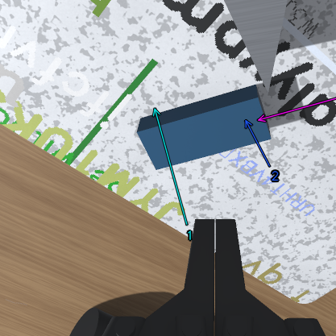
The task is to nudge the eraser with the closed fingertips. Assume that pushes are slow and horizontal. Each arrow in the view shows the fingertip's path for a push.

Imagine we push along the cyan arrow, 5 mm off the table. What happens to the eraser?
It slides, and turns clockwise by about 55° (seen from above).
